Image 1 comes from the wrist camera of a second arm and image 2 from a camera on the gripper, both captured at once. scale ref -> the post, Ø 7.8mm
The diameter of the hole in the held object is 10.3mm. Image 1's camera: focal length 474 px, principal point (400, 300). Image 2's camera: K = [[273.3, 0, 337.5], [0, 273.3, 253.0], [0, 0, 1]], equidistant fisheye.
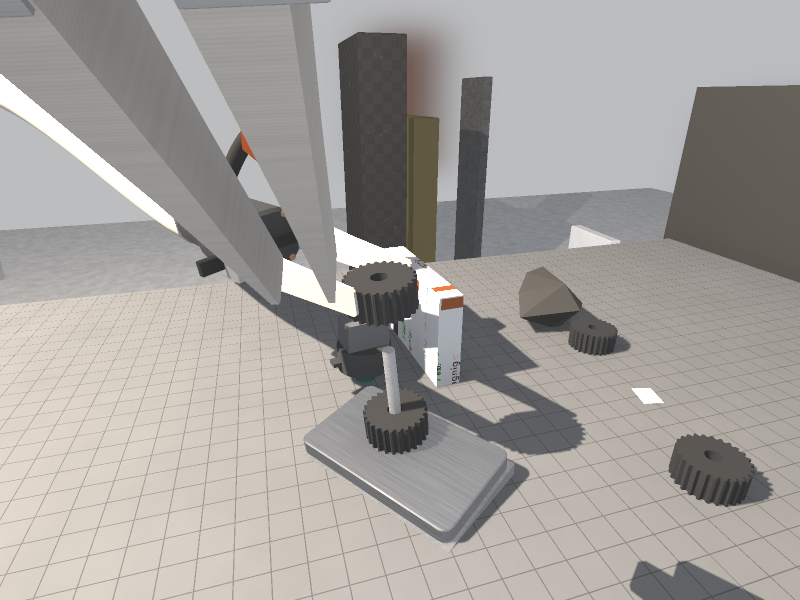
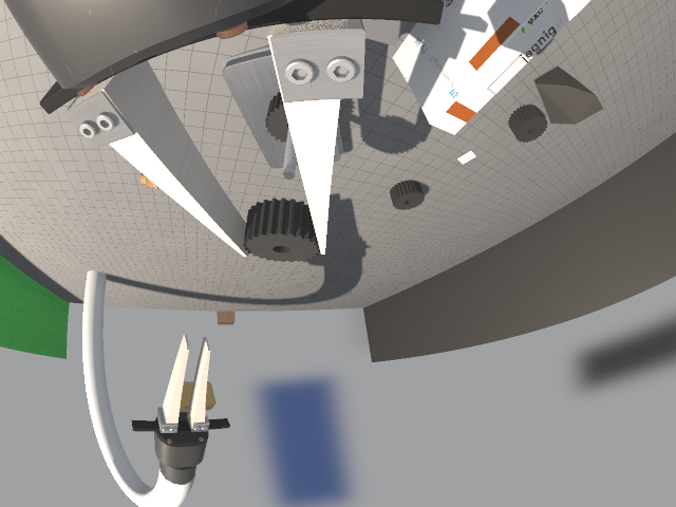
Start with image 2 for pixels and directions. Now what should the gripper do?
It's lined up and straight, so push it straight on.
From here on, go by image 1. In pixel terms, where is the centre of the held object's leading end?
(382, 306)
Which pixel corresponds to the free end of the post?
(388, 350)
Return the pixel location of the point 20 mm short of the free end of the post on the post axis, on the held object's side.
(385, 322)
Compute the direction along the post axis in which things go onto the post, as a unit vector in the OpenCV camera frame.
[0.08, 0.87, 0.48]
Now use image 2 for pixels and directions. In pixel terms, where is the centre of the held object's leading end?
(284, 217)
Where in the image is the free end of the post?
(288, 175)
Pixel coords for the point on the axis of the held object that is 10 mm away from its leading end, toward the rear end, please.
(283, 233)
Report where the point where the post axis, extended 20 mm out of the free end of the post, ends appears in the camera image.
(286, 203)
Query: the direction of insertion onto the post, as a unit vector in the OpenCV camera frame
[-0.02, -0.93, 0.36]
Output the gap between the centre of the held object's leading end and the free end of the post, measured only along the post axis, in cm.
2.99
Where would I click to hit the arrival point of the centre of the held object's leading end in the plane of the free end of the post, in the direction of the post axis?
(288, 175)
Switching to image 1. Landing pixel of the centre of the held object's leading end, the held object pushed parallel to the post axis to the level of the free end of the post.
(387, 349)
